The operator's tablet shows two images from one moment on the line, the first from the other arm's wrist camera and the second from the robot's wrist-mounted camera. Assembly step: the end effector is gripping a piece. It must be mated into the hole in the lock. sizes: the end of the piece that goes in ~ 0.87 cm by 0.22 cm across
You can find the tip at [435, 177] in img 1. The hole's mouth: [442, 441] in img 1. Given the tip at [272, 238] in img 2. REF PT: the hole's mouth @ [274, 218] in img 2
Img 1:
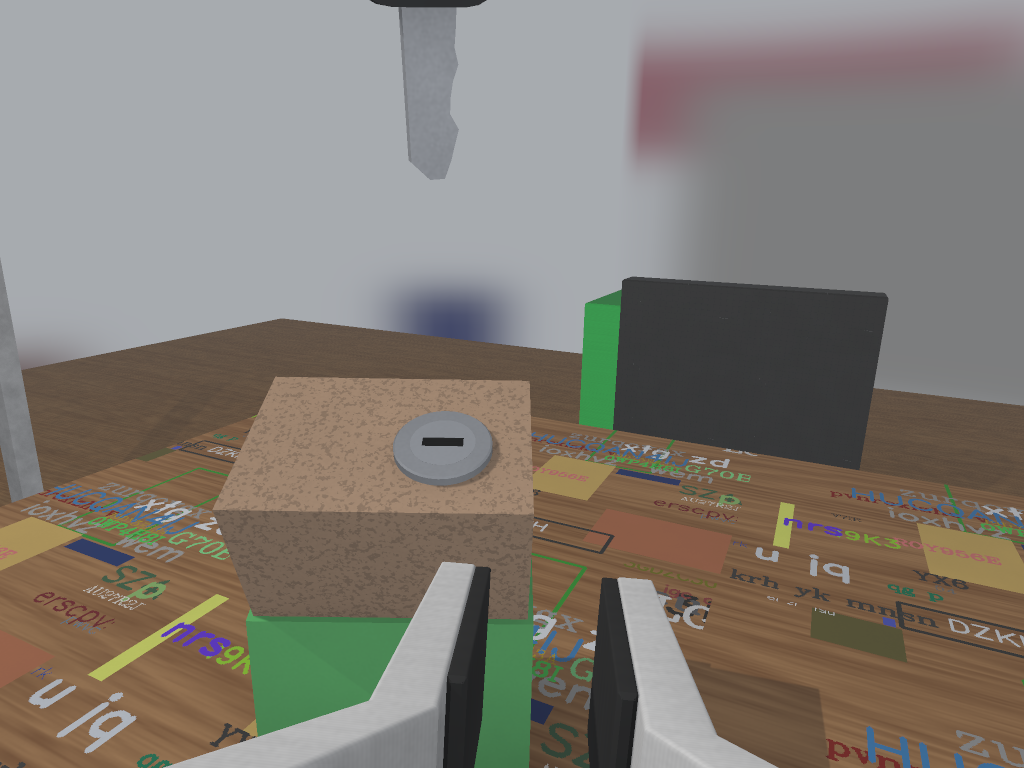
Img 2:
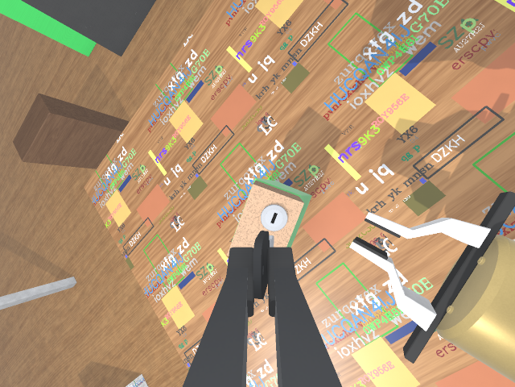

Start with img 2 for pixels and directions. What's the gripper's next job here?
Tilt the piece's tail end 7° right and 2° toward the bottom of the picture, pivoting on its tip. Turn it 21° clockwise, as seen from its tail end. Move the piece 2 mm right and 2 mm toward the bottom of the picture. Then slide it straight in.

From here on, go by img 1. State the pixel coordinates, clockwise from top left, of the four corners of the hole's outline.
[422, 437], [463, 438], [463, 446], [421, 445]

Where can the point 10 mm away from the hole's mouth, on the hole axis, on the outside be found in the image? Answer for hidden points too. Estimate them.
[440, 407]

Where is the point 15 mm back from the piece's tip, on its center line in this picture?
[431, 82]

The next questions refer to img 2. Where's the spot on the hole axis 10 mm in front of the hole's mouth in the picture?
[274, 221]

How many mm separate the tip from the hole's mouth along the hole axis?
59 mm

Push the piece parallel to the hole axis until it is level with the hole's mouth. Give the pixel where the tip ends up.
[271, 215]

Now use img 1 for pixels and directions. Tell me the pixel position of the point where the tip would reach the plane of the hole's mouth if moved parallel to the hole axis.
[449, 434]
